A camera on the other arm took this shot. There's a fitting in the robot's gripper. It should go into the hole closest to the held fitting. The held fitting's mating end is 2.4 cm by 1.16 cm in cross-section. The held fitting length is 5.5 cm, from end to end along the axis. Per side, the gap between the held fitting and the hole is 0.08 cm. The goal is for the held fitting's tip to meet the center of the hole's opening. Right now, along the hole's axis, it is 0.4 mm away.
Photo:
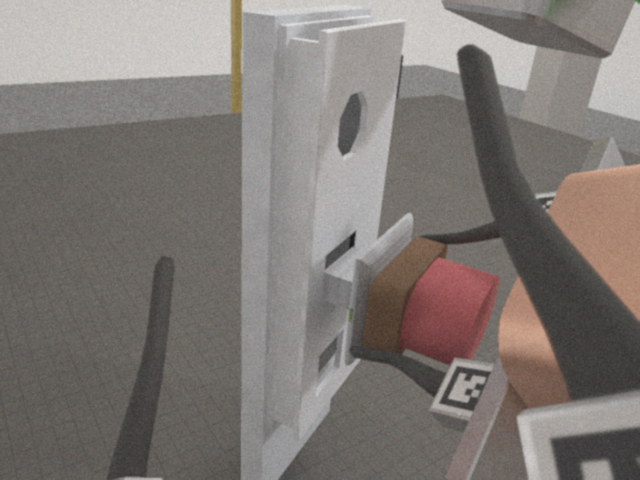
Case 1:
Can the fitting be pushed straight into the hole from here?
Not yet. Move the fitting 6 mm toward the top of the picture. Then slide it straight in.
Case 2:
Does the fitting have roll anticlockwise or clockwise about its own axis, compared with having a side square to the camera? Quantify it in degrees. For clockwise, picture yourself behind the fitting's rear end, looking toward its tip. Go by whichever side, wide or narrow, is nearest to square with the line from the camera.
33.1° anticlockwise
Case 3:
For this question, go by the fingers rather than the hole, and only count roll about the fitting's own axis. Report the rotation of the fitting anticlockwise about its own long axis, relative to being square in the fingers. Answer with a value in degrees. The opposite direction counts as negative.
-27.0
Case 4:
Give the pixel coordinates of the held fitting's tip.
[337, 271]
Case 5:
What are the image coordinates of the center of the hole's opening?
[340, 257]
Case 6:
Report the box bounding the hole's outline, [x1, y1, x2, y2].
[323, 229, 356, 287]
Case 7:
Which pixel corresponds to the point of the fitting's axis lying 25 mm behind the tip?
[398, 293]
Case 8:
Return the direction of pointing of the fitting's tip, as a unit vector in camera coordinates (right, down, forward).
[-0.86, -0.28, 0.42]
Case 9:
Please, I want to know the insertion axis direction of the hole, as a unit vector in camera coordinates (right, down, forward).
[-0.87, -0.27, 0.40]
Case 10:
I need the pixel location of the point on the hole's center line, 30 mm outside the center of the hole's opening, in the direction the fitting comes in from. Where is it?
[415, 281]
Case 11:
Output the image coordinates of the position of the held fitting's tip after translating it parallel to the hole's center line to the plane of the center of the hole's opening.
[336, 271]
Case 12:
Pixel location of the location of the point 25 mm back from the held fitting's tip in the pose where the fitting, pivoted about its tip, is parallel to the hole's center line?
[398, 292]
